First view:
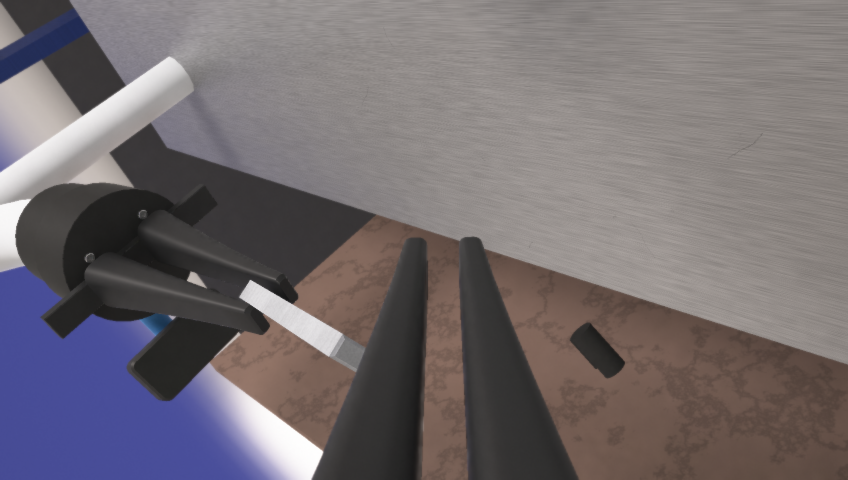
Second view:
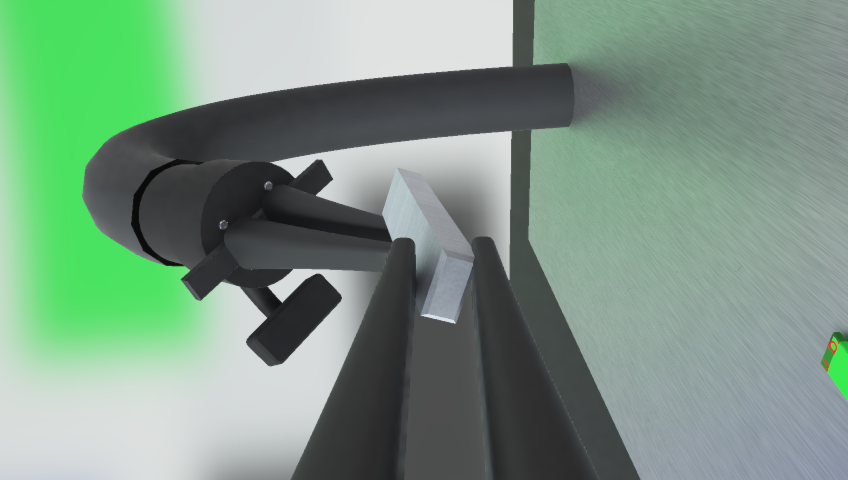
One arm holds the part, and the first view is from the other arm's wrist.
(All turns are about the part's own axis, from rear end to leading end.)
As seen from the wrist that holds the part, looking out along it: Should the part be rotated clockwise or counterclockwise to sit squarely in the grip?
counterclockwise
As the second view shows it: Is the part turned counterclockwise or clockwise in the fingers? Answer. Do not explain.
clockwise
